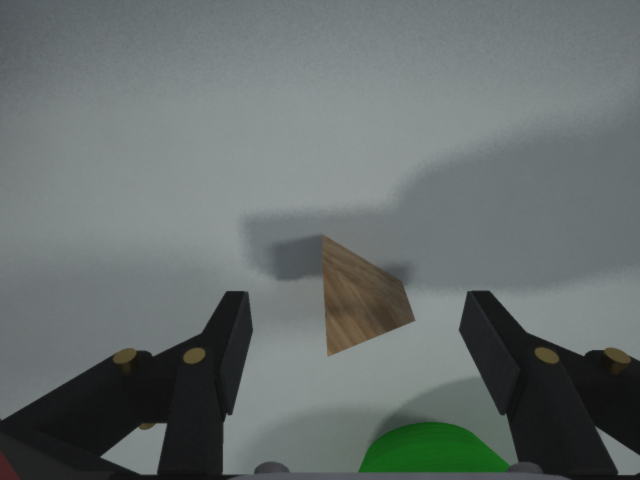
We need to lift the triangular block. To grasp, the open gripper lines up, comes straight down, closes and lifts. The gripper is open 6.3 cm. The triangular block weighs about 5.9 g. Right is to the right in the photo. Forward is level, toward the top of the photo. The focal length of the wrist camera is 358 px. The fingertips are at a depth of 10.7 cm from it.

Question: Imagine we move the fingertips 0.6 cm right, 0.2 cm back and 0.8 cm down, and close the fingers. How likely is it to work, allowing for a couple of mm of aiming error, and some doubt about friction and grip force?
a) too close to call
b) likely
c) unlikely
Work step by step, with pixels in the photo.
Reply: Open fingertips: (273, 300) and (471, 300)
Their height above the table: 1.4 cm
Way in: clear.
The fingers overlap it by 0.7 cm from their tips.
Width at the pads: 2.7 cm
Once gripped, the pads press on it head-on.
Weight: about 5.9 g
Center of mass: (352, 296), 0.3 cm horizontally from the middle of where it's gripped
The pads can hold that.
Answer: b

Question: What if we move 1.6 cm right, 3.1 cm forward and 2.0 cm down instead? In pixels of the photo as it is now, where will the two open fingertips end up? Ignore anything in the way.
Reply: (304, 190) and (508, 189)

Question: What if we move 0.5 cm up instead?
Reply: (248, 321) and (468, 321)

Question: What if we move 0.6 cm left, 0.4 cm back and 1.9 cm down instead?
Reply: (245, 284) and (425, 284)

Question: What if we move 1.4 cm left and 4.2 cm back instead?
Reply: (222, 405) and (401, 405)

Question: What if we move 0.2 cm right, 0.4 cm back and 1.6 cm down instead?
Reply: (266, 289) and (449, 288)
